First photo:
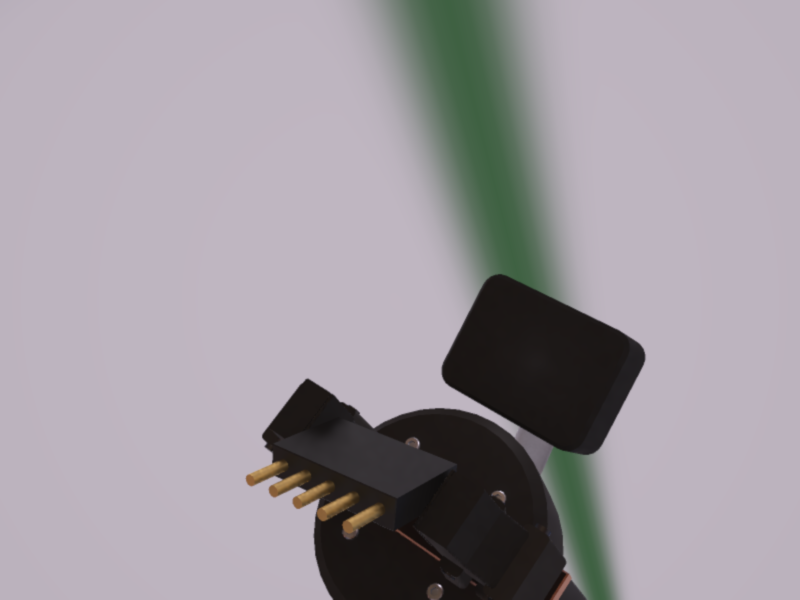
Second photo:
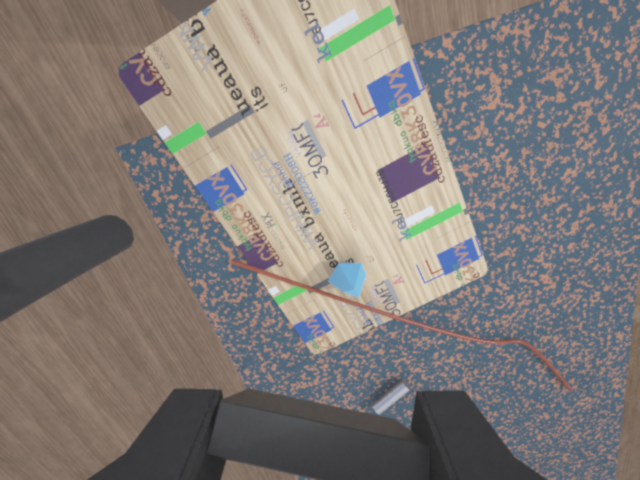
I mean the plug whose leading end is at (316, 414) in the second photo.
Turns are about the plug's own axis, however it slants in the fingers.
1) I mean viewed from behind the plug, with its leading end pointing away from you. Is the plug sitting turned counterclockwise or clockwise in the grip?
Clockwise

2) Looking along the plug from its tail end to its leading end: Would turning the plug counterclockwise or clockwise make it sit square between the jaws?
Counterclockwise
